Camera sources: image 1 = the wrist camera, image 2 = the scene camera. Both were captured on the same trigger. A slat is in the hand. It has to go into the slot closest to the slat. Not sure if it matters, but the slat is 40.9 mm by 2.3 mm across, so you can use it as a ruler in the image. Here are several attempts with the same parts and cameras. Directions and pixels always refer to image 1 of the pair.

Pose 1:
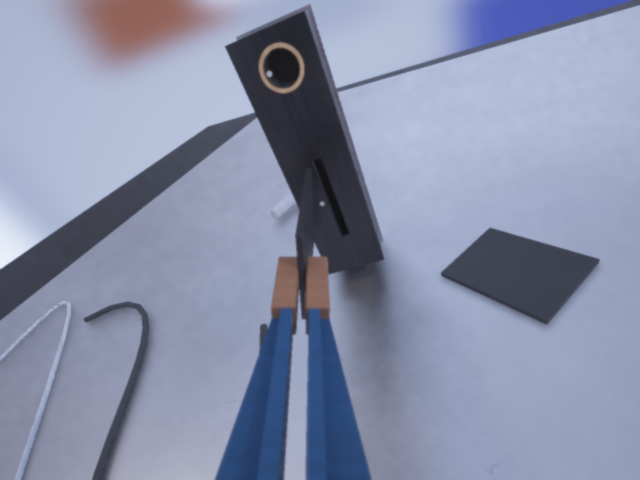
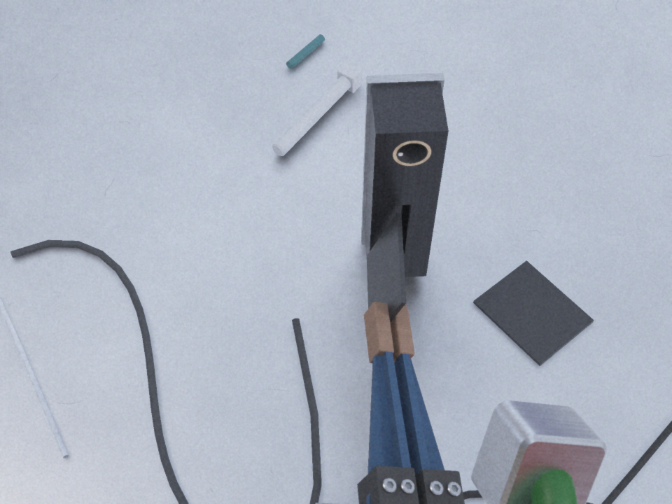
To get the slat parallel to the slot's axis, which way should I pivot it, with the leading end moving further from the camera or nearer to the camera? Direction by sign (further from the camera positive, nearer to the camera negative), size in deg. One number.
2
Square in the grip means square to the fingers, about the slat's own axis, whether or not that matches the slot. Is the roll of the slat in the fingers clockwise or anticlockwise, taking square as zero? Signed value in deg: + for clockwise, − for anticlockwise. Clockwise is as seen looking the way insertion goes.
-2
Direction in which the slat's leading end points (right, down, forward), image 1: [0.04, -0.61, 0.79]

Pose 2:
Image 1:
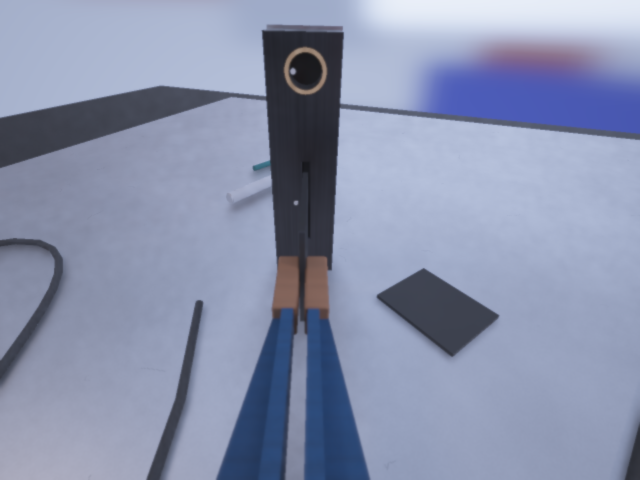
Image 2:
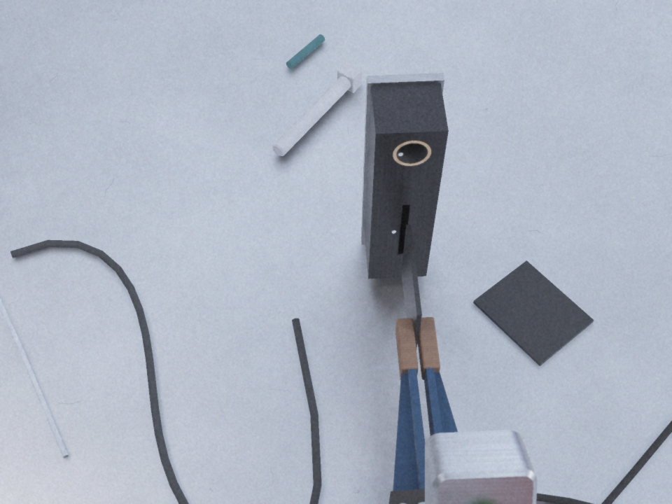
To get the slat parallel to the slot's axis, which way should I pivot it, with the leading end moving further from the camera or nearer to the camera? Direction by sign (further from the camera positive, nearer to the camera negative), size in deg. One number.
0
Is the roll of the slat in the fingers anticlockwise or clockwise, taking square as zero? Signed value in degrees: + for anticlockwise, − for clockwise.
0
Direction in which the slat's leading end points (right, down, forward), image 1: [-0.01, -0.55, 0.83]

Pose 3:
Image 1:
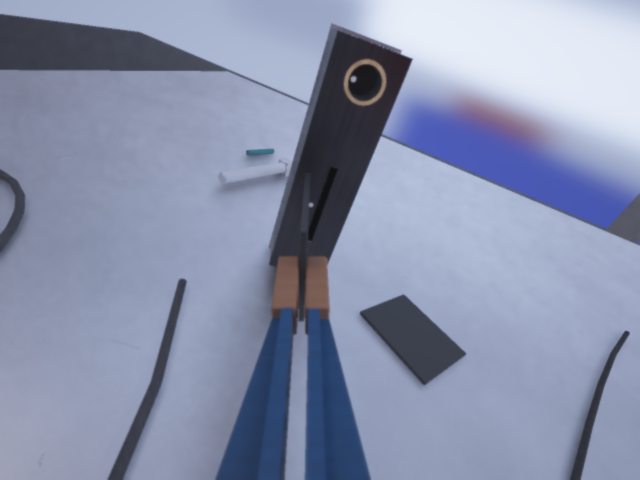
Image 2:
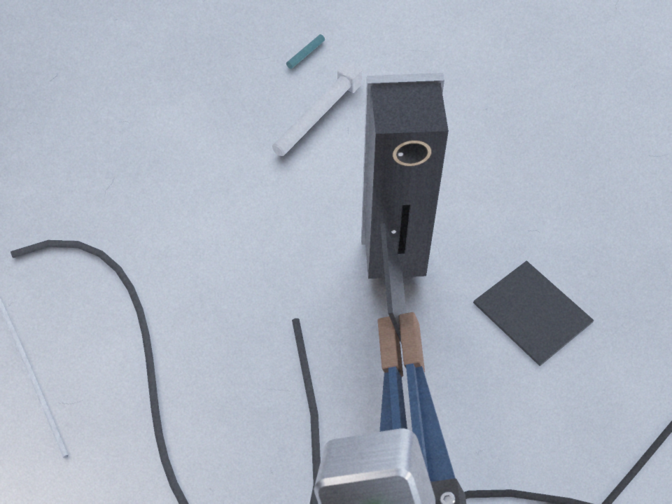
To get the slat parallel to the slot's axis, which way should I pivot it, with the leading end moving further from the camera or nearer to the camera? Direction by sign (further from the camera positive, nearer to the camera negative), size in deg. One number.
0
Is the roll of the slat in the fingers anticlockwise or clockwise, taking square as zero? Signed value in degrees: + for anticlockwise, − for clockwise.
-2
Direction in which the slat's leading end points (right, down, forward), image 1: [0.00, -0.55, 0.84]

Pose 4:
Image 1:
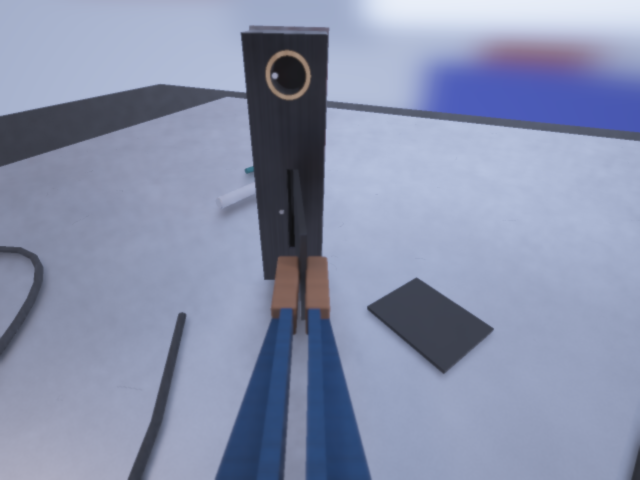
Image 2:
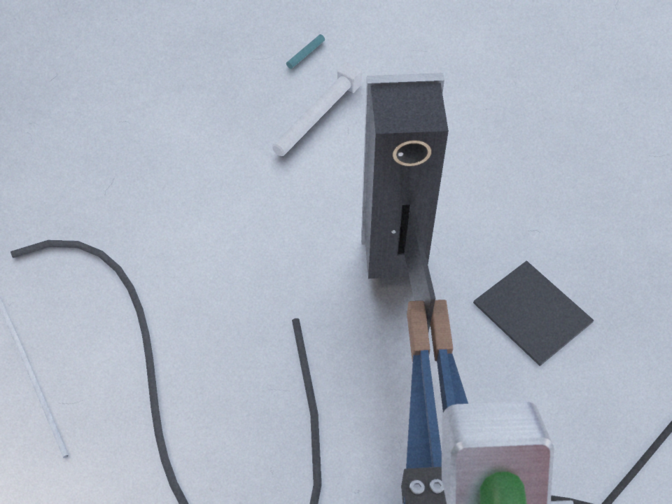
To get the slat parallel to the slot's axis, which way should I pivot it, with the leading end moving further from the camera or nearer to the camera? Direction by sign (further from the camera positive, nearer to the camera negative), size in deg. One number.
2
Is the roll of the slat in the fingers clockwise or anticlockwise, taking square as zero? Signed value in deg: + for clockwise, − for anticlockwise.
0
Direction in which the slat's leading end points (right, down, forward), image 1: [-0.11, -0.59, 0.80]
